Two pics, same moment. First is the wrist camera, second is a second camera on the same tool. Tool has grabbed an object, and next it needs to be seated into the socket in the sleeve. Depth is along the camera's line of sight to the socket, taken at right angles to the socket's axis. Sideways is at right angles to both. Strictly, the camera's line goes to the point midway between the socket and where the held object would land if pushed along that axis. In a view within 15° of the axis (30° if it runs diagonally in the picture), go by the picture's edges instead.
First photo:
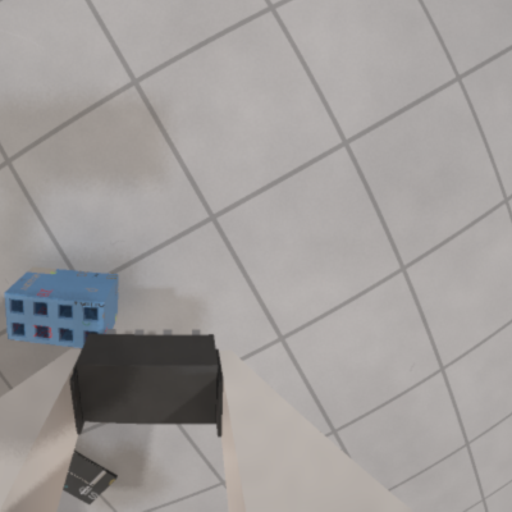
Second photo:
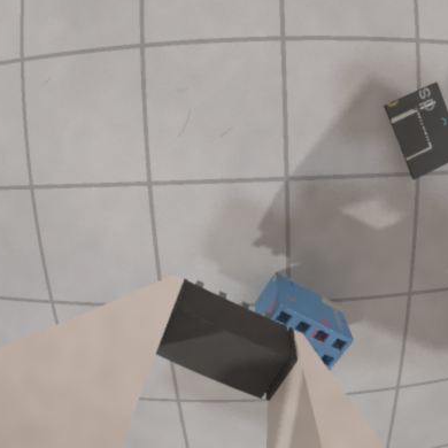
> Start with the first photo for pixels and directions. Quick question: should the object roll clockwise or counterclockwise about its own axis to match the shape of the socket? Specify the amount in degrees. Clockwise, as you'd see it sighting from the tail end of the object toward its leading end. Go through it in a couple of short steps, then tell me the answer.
Across its leading end, its midline runs from [108, 344] to [200, 345]
Matched to the socket, that would run from [108, 342] to [200, 348]
So it's rolled about 4° counterclockwise
So: Clockwise, 4°
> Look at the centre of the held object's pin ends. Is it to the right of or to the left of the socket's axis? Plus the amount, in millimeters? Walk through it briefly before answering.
Leading end at [154, 345], socket at [53, 322]
Gap along the axis ≈ 7.7 mm
Pushed straight in, it lands at [156, 334]
Its miss has a component of 99.5 px right
Scale that way ≈ 3.28 px/mm
Offset = 99.5 / 3.28 = 30.3 mm
So: Right, 30.3 mm
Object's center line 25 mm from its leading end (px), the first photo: [147, 391]
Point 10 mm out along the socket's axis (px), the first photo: [44, 335]
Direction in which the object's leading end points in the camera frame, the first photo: [-0.02, -0.17, 0.99]
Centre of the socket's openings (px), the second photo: [305, 340]
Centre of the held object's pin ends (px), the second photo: [227, 309]
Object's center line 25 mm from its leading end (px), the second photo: [221, 352]
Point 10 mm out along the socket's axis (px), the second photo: [309, 355]
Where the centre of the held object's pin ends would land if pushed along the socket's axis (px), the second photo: [228, 299]
